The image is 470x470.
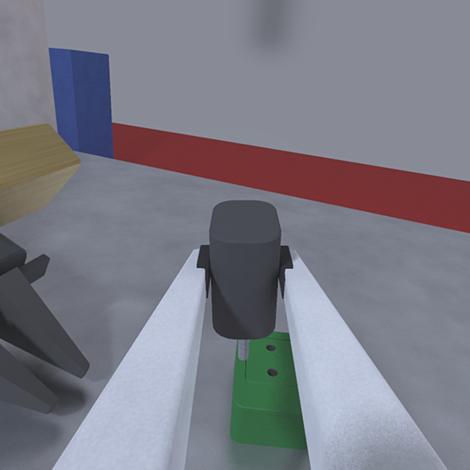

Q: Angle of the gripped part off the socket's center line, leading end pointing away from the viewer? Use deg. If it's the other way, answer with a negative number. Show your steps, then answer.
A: Leading end at (243, 341)
50 mm back along its center line: (244, 239)
If it were straight, that would be at (256, 236)
The difference has a component of 3.2 px toward the viewer
At about 1.09 px/mm, that's 3.2 / 1.09 = 2.9 mm
Its top leans asin(2.9 / 50) = 3° that way, so its leading end points away from the viewer
=> 3
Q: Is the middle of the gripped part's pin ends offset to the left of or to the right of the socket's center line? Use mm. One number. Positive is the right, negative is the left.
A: -14.8
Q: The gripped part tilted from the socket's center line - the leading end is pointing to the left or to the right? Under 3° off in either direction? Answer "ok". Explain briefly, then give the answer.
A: Leading end at (243, 341)
50 mm back along its center line: (244, 239)
If it were straight, that would be at (256, 236)
The difference has a component of 10.5 px to the left
At about 2.64 px/mm, that's 10.5 / 2.64 = 4.0 mm
Its top leans asin(4.0 / 50) = 5° that way, so its leading end points to the right
=> right
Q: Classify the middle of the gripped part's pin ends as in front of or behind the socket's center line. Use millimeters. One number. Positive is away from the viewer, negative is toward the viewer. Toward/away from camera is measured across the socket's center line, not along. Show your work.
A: Leading end at (243, 341), socket at (271, 359)
Gap along the axis ≈ 36.1 mm
Pushed straight in, it lands at (236, 400)
Its miss has a component of 47.1 px toward the viewer
Scale that way ≈ 1.47 px/mm
Offset = 47.1 / 1.47 = 32.0 mm
=> -32.0
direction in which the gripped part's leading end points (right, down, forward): [0.00, 0.90, 0.45]
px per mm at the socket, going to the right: 1.8
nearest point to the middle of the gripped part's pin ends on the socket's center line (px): (280, 305)
